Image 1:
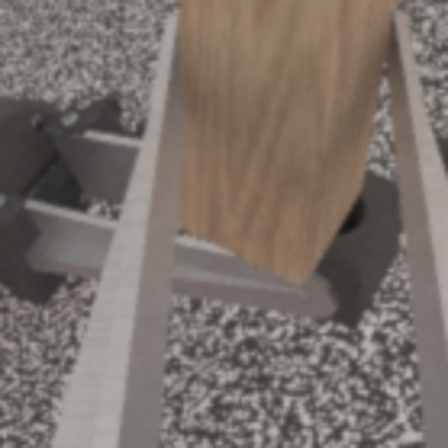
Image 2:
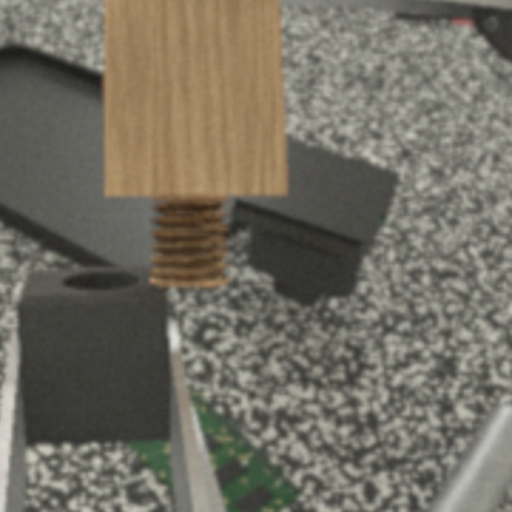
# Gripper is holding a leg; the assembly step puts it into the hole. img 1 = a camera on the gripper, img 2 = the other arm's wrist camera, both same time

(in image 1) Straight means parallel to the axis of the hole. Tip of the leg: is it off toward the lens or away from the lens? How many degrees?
Away from the lens, 4°
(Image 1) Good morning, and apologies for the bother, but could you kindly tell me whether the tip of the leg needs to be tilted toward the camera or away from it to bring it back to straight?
Toward
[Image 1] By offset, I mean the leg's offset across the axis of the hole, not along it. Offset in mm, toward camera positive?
11.3 mm
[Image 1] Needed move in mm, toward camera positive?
-11.3 mm
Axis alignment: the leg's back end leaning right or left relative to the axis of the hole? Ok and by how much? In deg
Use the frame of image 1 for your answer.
right, 5 degrees
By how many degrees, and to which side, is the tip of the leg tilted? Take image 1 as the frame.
5° to the left
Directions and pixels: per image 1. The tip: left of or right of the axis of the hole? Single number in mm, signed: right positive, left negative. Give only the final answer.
-16.7
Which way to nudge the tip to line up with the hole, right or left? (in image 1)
right
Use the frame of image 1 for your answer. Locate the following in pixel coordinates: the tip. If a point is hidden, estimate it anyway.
(267, 243)
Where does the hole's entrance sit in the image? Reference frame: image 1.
(334, 209)
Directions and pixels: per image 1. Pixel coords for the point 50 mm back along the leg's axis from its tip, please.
(280, 117)
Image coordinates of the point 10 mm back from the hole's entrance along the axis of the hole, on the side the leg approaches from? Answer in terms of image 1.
(334, 185)
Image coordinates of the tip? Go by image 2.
(189, 282)
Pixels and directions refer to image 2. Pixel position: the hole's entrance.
(100, 280)
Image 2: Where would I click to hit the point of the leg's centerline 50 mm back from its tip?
(186, 29)
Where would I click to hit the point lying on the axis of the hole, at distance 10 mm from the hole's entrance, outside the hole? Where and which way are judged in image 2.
(98, 233)
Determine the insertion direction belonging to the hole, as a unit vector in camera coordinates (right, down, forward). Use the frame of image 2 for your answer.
[0.04, 0.95, 0.31]
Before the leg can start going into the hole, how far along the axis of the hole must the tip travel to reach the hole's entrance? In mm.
1.4 mm
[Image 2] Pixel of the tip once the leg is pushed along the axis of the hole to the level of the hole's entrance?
(189, 289)
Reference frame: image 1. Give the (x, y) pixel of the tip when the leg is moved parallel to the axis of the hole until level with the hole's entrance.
(267, 246)
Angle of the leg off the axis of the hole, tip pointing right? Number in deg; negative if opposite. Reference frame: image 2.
-1
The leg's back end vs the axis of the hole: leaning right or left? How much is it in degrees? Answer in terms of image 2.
right, 1 degree
